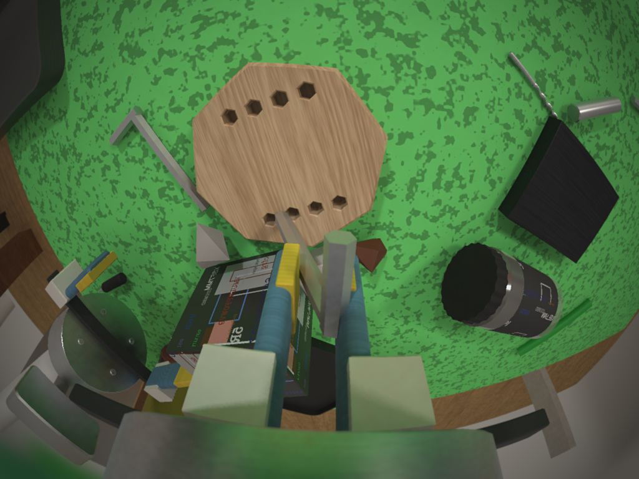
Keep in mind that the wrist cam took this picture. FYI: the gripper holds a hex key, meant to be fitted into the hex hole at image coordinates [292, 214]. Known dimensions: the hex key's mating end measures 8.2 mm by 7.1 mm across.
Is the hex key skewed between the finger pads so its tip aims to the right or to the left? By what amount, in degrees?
Left, 19°
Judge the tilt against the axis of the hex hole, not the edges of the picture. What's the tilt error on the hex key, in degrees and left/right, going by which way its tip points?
17° left
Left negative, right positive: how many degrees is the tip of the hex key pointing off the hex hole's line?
-17°
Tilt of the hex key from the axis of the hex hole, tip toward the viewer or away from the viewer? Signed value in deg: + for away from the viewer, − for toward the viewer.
11
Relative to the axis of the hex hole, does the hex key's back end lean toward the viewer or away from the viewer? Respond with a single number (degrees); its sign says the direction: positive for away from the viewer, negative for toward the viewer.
-11
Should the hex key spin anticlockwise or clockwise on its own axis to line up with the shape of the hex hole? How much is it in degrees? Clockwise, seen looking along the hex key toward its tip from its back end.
Anticlockwise, 19°
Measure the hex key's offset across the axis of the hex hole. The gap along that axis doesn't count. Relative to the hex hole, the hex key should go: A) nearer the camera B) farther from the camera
A
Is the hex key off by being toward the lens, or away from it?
Away from the lens, 2 mm.
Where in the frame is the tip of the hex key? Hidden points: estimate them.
(281, 217)
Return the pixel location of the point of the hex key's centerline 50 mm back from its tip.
(305, 265)
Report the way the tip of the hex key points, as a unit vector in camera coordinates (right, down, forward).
[-0.31, -0.45, 0.84]
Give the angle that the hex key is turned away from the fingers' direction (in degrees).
20°
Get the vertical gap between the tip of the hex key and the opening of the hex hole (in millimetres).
2 mm
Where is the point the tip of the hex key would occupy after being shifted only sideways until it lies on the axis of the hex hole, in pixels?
(291, 216)
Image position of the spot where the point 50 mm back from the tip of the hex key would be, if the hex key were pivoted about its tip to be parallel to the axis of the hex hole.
(263, 277)
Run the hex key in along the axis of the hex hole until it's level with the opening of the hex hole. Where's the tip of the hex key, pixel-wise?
(281, 215)
